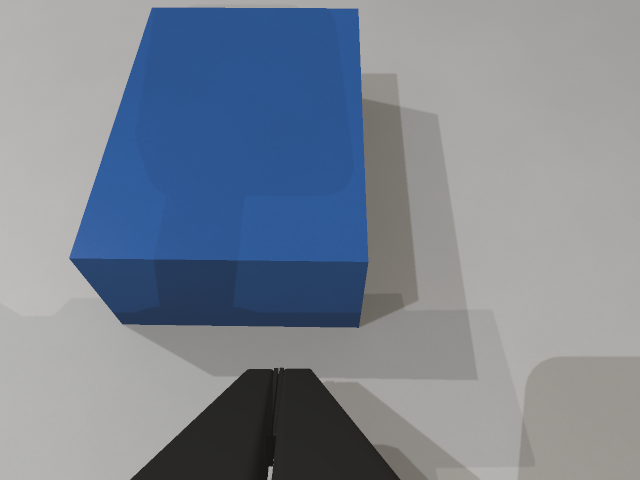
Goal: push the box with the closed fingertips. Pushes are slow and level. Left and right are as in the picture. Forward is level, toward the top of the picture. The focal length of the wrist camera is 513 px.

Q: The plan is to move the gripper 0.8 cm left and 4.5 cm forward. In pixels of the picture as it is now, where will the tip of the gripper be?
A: (255, 195)

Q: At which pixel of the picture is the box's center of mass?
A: (248, 156)

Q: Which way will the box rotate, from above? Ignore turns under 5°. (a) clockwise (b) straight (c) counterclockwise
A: b
